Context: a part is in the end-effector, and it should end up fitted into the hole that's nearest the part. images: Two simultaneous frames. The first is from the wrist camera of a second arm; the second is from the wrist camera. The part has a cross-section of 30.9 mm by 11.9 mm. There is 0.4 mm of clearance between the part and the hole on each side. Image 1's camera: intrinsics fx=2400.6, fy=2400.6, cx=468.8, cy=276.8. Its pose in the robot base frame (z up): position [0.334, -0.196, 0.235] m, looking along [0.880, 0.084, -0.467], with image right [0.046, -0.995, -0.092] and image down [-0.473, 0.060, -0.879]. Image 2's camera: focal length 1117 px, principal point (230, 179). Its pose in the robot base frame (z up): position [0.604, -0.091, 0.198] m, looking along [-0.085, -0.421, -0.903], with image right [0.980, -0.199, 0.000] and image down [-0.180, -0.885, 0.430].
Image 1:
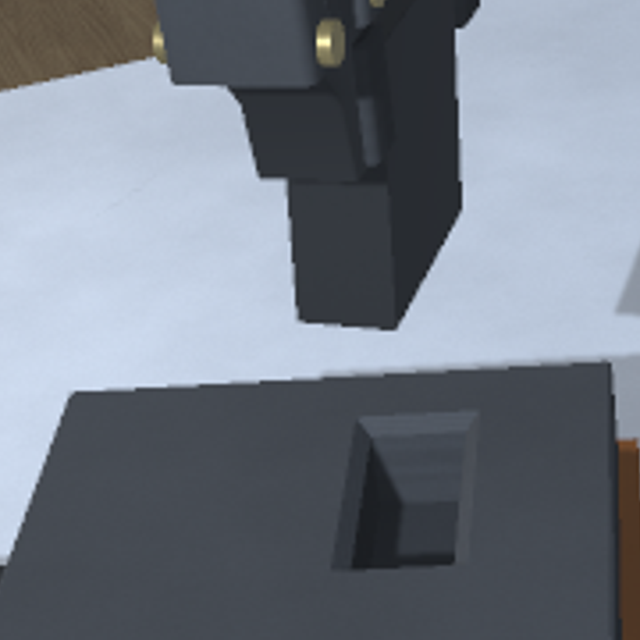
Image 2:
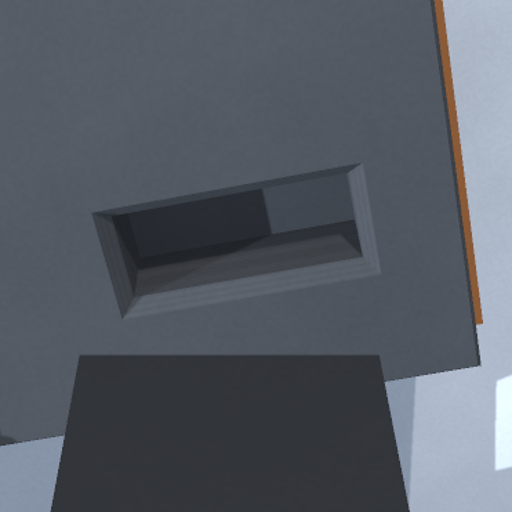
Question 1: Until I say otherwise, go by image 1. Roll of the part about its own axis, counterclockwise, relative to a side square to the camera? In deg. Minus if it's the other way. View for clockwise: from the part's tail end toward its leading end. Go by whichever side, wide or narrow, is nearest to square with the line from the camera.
-18

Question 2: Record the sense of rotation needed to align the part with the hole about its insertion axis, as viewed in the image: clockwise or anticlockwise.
anticlockwise

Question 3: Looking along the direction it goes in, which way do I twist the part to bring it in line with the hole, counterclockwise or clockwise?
Twist it 12° counterclockwise.

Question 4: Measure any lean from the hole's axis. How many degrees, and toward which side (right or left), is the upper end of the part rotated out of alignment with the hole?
3° to the right

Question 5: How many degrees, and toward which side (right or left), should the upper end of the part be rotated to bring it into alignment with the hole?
3° to the left

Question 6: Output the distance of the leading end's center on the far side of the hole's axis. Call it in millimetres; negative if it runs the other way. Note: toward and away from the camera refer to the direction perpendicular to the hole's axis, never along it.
-1.3

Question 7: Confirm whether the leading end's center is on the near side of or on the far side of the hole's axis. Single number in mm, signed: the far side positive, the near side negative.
-1.3

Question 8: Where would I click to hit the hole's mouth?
(408, 487)

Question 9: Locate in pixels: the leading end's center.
(383, 264)

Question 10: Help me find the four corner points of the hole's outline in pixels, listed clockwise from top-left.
(369, 424), (464, 419), (452, 555), (348, 561)

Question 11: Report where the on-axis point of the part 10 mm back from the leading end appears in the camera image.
(378, 190)

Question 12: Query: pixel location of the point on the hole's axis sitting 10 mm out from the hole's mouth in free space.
(400, 420)

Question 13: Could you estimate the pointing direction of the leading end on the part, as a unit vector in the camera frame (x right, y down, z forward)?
[0.04, 0.88, 0.48]

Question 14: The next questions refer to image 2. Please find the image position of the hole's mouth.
(238, 243)

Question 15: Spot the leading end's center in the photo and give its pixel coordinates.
(229, 399)

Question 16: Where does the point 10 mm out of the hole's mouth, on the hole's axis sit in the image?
(238, 282)

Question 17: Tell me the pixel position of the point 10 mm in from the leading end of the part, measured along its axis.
(229, 465)

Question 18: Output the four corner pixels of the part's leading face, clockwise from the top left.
(79, 354), (378, 353), (371, 442), (86, 442)

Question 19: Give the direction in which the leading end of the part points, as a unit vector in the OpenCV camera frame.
[0.00, -0.48, 0.88]

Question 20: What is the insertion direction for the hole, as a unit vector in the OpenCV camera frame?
[0.00, -0.43, 0.90]

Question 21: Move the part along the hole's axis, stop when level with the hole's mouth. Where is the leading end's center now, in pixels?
(229, 248)

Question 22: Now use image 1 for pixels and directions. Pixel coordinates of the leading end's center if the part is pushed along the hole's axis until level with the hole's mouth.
(411, 492)

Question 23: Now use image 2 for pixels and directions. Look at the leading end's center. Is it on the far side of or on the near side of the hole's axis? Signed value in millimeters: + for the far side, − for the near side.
0.7
